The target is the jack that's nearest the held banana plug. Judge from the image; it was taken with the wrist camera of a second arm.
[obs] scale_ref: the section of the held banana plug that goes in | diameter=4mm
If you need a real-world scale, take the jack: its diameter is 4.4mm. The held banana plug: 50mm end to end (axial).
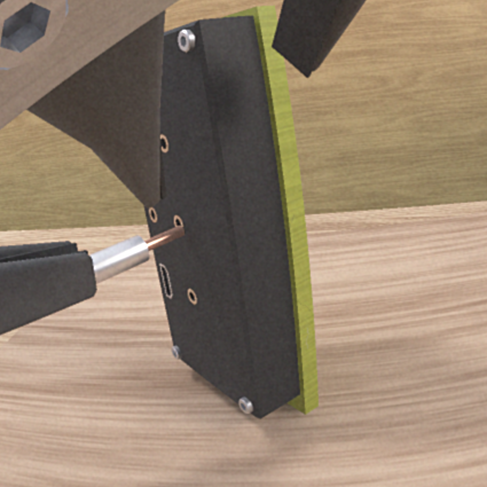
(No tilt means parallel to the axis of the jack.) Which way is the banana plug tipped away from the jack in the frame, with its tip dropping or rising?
rising
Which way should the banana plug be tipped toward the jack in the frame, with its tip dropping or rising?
dropping
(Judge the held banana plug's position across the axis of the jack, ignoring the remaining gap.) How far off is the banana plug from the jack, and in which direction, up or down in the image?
3 mm down
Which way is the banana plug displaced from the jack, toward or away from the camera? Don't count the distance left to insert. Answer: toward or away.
toward
